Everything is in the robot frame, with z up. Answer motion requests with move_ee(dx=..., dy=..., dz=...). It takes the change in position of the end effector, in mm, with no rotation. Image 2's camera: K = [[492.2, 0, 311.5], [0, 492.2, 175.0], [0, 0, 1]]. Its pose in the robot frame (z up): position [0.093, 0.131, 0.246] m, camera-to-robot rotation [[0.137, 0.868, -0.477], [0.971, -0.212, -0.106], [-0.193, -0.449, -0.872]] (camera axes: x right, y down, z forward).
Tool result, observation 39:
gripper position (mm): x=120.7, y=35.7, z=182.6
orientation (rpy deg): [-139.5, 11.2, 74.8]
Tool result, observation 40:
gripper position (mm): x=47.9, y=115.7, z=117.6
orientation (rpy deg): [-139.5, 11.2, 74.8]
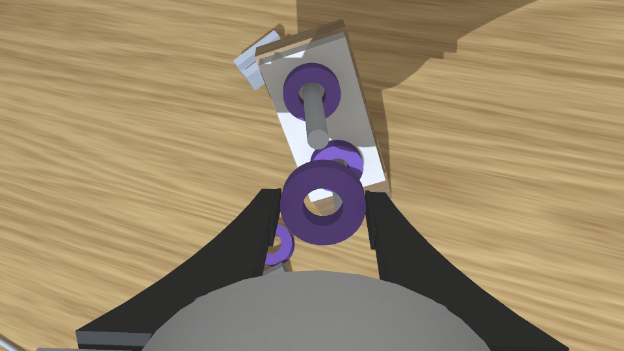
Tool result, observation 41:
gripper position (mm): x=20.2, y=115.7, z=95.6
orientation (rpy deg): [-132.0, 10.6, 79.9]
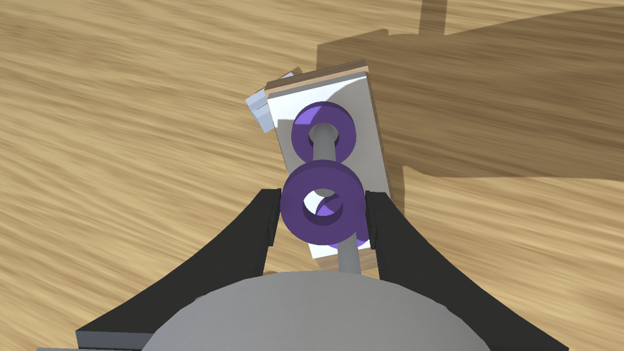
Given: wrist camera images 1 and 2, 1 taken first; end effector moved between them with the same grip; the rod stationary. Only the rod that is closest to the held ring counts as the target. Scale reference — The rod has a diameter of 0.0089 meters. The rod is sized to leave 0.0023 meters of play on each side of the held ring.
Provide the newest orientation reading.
[-132.0, 10.6, 79.9]

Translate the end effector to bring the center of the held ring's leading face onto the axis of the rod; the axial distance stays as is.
move_ee(dx=-2.2, dy=1.6, dz=2.9)

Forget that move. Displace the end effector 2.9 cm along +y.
move_ee(dx=0.0, dy=29.0, dz=0.0)
